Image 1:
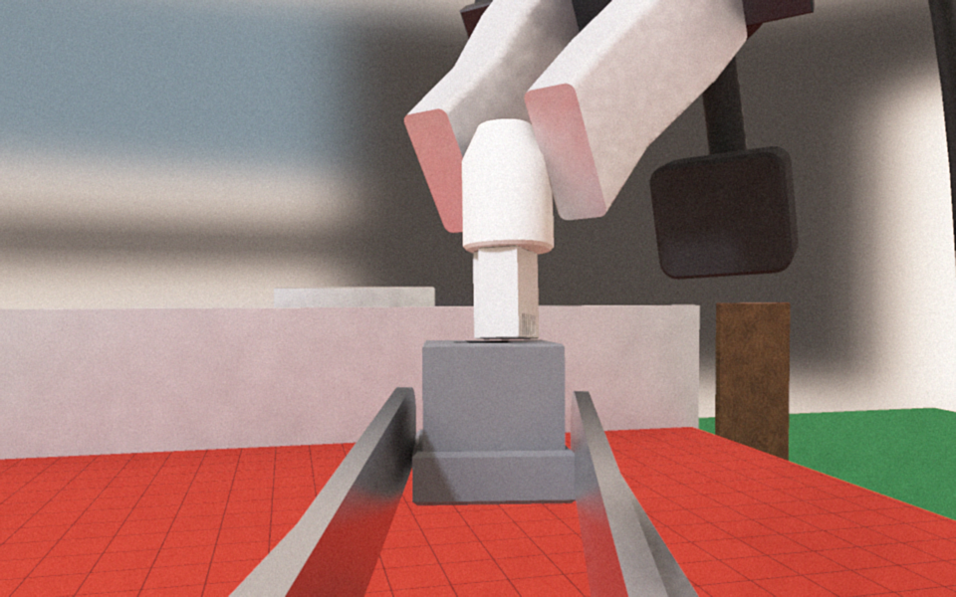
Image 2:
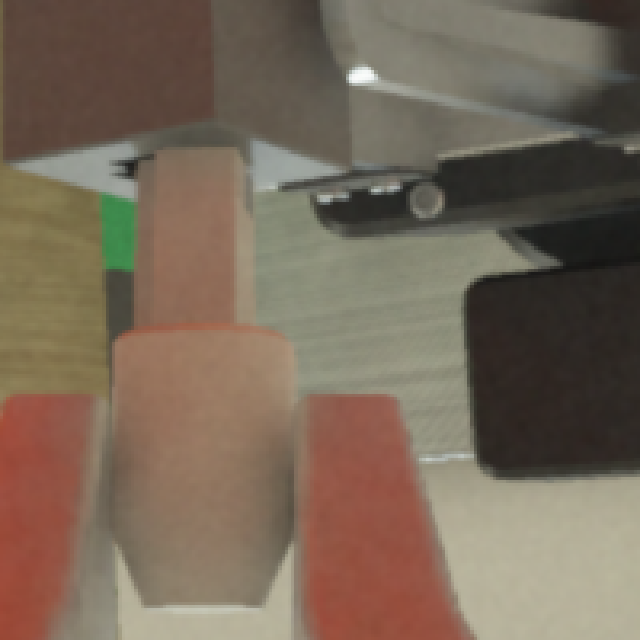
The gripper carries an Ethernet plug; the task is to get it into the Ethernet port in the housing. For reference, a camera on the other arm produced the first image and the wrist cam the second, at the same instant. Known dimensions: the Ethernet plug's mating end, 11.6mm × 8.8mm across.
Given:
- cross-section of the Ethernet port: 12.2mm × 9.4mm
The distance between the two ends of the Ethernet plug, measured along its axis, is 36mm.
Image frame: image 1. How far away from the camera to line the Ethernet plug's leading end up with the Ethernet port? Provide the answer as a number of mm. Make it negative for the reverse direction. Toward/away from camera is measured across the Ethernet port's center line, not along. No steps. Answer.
-2
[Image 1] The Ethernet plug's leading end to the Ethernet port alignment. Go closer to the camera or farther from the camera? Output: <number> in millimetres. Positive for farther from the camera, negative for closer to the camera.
-2
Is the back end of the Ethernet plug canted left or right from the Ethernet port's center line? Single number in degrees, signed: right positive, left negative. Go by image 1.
-1
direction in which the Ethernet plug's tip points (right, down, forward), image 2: [0.00, -0.95, 0.32]
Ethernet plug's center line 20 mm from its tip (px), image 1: (508, 221)
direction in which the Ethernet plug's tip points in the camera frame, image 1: [0.01, 1.00, -0.08]
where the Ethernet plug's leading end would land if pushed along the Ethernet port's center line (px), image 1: (510, 341)
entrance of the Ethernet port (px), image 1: (488, 341)
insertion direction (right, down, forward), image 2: [-0.04, -0.96, 0.29]
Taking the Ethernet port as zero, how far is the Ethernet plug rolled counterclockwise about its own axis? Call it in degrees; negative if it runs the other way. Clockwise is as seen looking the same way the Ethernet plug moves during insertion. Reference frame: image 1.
-24
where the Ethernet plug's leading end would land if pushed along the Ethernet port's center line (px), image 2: (206, 158)
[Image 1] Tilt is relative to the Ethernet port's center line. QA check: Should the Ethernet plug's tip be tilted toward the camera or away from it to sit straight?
The tip should be tilted 3° away from the camera.
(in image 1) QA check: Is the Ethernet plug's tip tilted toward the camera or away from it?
The tip is tilted 3° toward the camera.
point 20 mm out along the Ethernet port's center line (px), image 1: (488, 221)
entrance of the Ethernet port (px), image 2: (181, 169)
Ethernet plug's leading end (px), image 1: (510, 338)
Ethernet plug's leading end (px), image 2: (206, 164)
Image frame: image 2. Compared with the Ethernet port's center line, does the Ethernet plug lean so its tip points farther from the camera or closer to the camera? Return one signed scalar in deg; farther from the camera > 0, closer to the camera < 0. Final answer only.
2
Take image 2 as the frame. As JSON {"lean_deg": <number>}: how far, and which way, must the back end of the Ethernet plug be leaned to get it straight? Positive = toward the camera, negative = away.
{"lean_deg": -2}
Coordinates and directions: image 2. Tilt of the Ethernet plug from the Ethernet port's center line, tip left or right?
right
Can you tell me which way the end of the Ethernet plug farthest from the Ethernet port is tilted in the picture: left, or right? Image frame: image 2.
Left
